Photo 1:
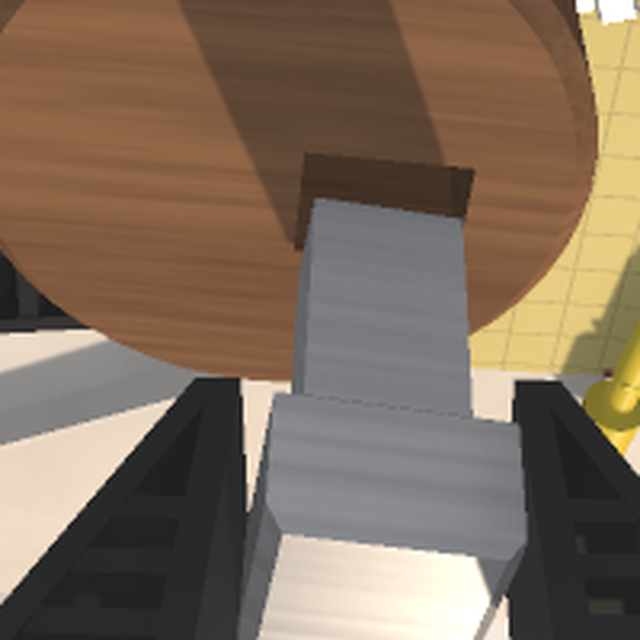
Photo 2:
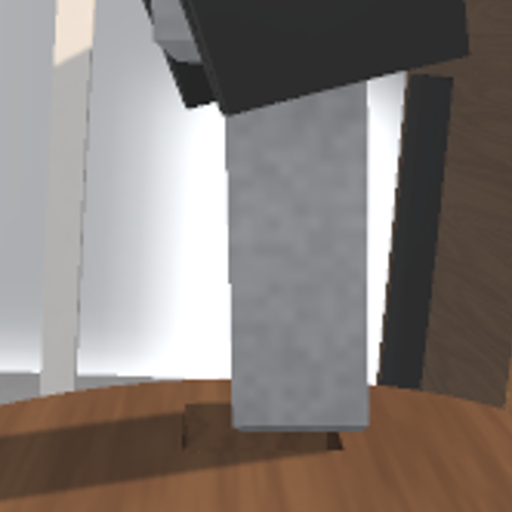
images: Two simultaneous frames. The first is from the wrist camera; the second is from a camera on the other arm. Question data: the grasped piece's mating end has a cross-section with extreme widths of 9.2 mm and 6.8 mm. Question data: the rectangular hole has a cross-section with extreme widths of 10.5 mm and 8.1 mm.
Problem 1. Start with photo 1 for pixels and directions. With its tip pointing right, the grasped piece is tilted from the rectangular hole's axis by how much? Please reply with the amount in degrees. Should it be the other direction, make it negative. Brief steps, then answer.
Tip at (378, 245)
20 mm back along its center line: (376, 494)
If it were straight, that would be at (376, 494)
The difference has a component of 0.0 px left
At about 18.71 px/mm, that's 0.0 / 18.71 = 0.0 mm
Its tail end leans asin(0.0 / 20) = 0° that way
Answer: 0
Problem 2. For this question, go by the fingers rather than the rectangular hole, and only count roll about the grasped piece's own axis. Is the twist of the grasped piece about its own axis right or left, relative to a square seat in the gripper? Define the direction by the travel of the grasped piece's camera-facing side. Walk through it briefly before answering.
Across its tip, its midline runs from (306, 234) to (449, 255)
Square in the fingers, that would run from (305, 244) to (451, 245)
So it's rolled about 11° right
Answer: right
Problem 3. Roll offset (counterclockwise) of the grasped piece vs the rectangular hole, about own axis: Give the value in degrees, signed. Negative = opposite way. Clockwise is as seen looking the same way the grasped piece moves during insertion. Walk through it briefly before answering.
Across its tip, its midline runs from (306, 234) to (449, 255)
Matched to the rectangular hole, that would run from (306, 238) to (450, 251)
So it's rolled about 4° clockwise
Answer: -4
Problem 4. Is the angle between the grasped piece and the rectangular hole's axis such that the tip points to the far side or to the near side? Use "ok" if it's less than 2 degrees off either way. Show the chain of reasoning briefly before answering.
If it were straight, the grasped piece would be seen about 42° from end-on
It's seen about 42° from end-on
Its tail end leans 42 - 42 = 0°
Answer: ok
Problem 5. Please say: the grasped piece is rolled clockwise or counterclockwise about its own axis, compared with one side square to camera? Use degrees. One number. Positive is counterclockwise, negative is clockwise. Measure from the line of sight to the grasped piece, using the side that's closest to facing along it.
-11
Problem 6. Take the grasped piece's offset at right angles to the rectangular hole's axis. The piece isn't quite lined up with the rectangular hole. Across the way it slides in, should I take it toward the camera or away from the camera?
toward
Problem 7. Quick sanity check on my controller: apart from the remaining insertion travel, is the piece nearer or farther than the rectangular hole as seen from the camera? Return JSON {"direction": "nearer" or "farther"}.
{"direction": "farther"}
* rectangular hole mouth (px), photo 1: (382, 210)
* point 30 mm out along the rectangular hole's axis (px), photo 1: (379, 616)
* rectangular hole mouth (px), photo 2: (259, 424)
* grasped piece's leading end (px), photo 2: (301, 411)
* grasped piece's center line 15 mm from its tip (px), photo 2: (297, 128)
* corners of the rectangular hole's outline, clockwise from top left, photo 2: (185, 403), (327, 400), (344, 449), (181, 453)
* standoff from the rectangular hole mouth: 0.7 mm
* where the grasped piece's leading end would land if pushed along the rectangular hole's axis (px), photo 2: (301, 423)
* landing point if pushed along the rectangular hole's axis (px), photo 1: (378, 237)
